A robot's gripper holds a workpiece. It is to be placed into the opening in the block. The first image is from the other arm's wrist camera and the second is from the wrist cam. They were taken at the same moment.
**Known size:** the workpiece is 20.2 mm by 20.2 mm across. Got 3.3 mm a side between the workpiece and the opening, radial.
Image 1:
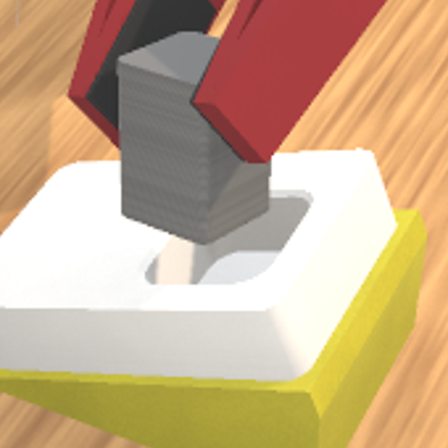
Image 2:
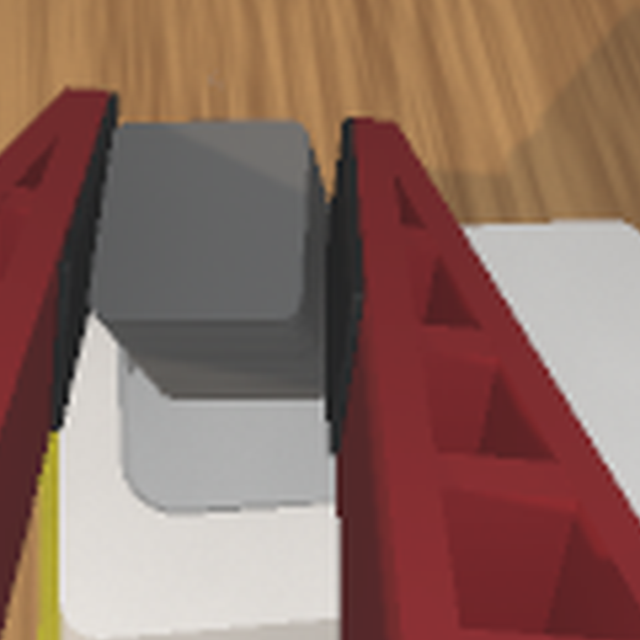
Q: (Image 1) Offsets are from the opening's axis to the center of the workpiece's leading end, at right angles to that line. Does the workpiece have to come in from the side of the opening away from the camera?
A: No
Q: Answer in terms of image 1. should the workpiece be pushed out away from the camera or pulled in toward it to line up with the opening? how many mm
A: pushed out away from the camera, 3.6 mm
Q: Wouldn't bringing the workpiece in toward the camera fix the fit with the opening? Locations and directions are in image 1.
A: No
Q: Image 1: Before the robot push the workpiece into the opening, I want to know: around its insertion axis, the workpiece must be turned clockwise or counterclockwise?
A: Counterclockwise
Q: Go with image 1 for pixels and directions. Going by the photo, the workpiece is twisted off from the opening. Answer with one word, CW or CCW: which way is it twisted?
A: CW
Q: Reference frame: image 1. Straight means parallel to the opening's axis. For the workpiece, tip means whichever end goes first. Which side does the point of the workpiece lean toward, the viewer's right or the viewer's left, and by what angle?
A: The viewer's left, 21°
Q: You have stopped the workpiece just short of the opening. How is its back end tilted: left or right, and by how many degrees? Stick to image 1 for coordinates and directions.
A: Right, 21°
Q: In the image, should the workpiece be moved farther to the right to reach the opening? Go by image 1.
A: Yes
